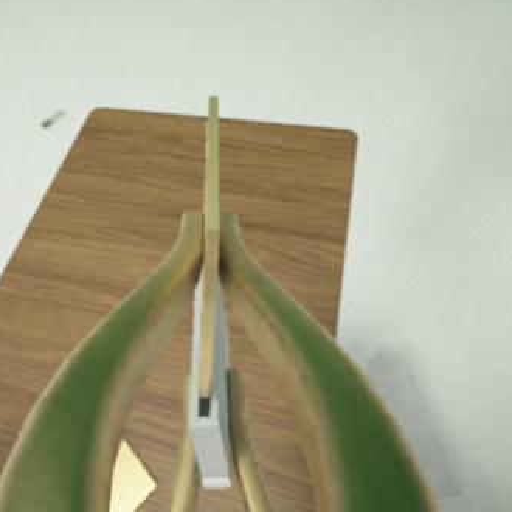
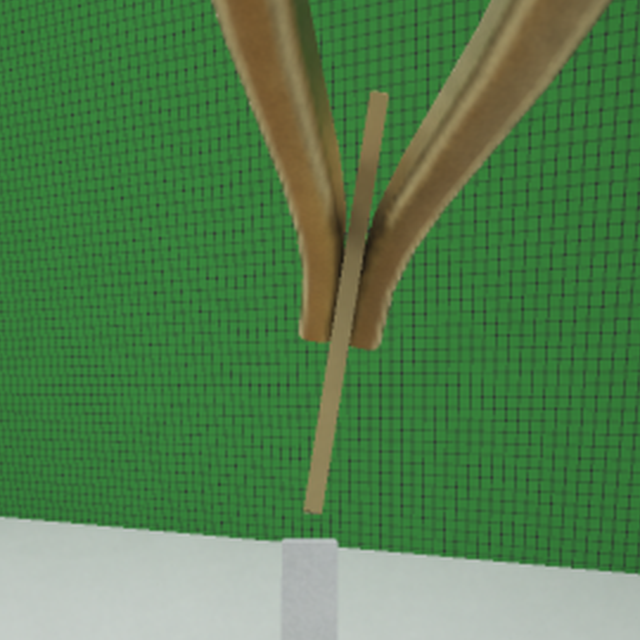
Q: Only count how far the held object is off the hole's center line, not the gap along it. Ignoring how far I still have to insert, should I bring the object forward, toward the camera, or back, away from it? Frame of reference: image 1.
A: I should bring it forward.
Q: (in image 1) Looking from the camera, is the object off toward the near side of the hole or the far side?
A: Far side
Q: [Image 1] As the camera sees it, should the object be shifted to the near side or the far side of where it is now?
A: the near side
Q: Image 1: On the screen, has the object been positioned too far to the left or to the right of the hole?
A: It has been positioned too far to the right.
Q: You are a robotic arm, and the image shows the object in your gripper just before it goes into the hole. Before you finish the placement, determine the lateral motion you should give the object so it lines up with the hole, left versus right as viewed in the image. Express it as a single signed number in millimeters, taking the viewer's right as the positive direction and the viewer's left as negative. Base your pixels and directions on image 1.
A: -1.1 mm
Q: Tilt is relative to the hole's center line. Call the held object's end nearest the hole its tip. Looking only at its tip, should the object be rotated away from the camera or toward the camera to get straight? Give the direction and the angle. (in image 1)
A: Toward the camera, 7°
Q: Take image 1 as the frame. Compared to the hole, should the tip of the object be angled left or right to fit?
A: Right.
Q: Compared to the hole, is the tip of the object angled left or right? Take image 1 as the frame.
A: Left.
